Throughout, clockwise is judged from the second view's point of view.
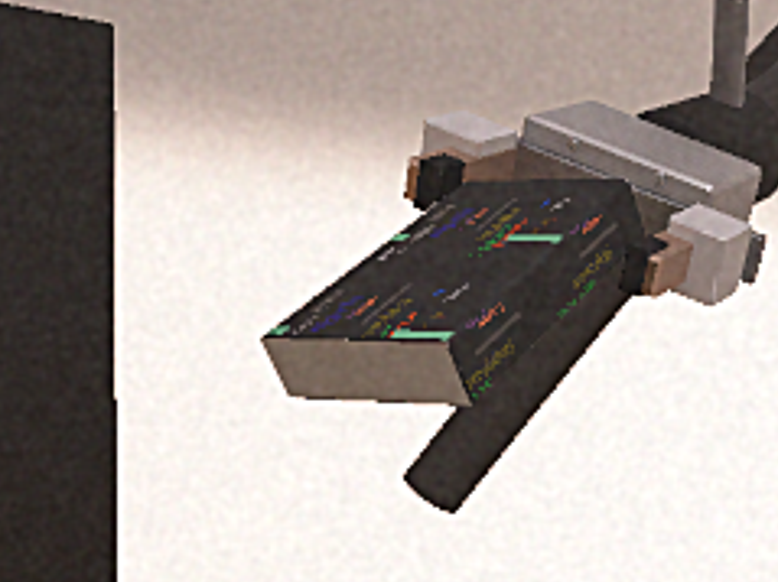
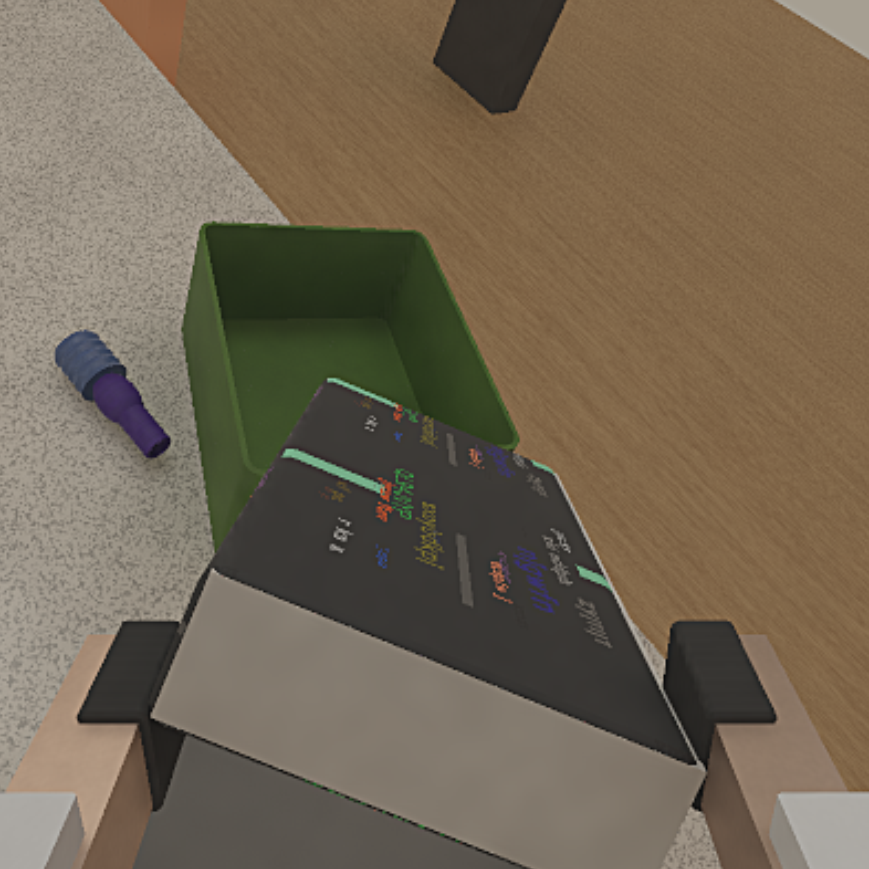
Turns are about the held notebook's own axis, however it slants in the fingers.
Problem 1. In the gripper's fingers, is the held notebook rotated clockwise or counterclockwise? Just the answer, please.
Clockwise
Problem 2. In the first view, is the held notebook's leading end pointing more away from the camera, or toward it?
Toward
